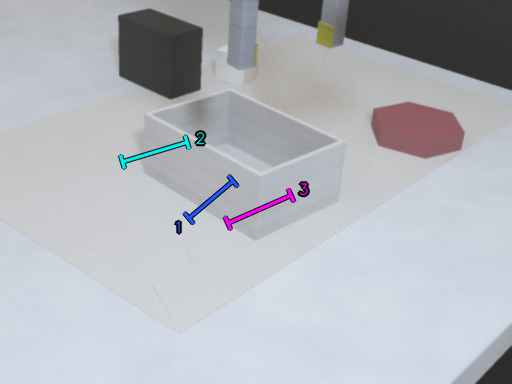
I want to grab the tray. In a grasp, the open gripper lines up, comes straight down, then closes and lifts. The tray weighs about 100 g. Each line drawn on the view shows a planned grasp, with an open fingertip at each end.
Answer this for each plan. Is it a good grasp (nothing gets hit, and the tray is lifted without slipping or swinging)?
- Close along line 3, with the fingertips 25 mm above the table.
No.
